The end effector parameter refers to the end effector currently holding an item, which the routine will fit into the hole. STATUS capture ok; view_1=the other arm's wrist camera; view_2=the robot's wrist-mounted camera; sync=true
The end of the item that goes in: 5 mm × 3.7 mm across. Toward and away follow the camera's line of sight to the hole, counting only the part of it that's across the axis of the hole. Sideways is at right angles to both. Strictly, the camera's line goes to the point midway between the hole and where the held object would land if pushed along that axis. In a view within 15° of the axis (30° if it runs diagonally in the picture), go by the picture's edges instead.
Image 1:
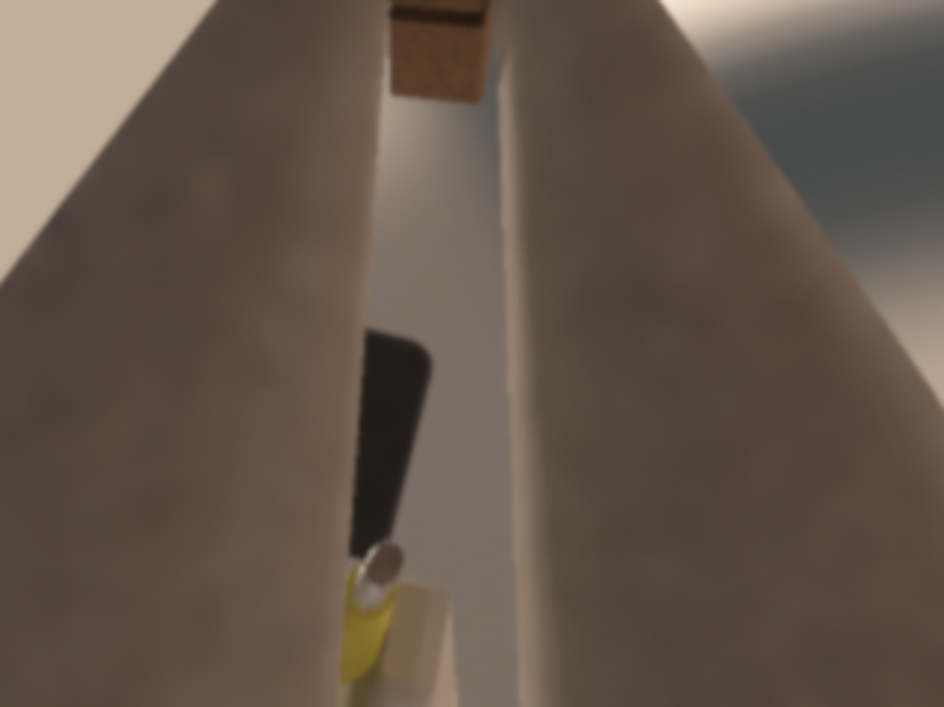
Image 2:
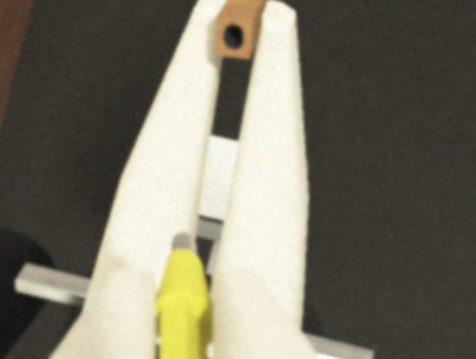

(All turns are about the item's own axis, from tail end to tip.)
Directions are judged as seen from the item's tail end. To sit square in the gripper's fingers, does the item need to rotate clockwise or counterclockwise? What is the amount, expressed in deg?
22° clockwise
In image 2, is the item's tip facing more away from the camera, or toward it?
away
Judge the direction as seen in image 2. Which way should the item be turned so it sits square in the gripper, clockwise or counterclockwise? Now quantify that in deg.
22° clockwise
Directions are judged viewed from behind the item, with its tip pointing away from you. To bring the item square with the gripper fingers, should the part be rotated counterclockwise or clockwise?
clockwise
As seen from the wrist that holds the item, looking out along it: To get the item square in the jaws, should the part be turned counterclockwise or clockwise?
clockwise
